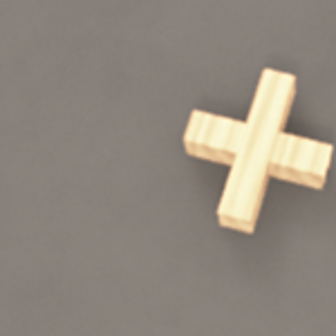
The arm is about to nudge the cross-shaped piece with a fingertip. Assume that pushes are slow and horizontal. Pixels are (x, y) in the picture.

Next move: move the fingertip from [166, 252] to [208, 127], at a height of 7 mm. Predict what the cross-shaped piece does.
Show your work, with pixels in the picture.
In the picture, it goes mostly up.
The center of mass is at [258, 150].
The push's line passes left of the center of mass.
Pushing up, left of the center of mass, turns it clockwise.
Answer: It slides, and turns clockwise by about 25° (seen from above).
